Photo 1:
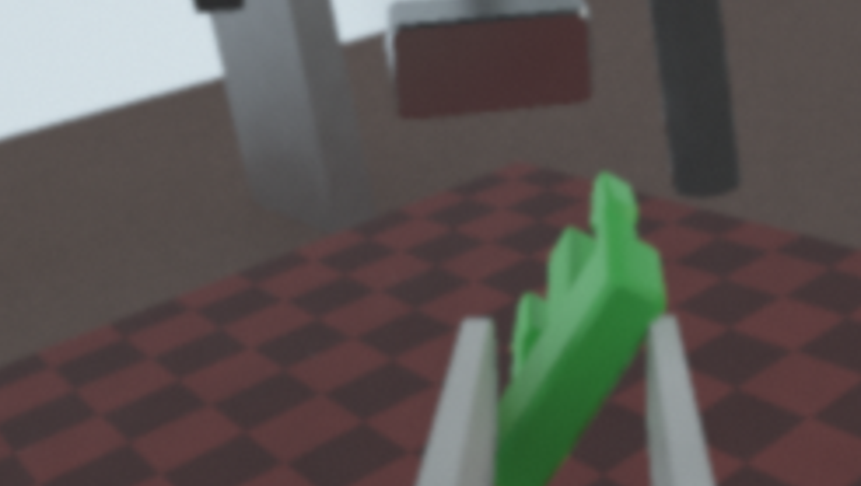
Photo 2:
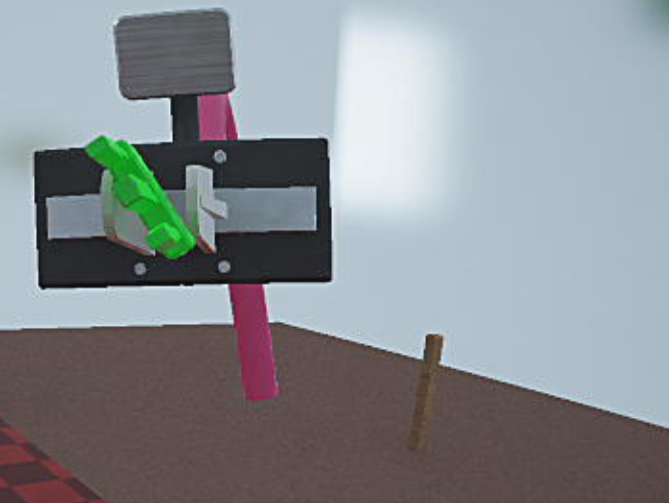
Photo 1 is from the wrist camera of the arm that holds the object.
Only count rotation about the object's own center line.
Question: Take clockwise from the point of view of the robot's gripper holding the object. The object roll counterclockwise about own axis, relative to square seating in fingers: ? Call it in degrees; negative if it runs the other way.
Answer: -31
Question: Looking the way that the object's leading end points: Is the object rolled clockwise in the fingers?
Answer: Yes
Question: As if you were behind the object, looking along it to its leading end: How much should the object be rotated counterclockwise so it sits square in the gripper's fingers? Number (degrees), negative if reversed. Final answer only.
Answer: 31
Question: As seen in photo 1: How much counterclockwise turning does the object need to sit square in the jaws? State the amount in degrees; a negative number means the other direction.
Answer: 31
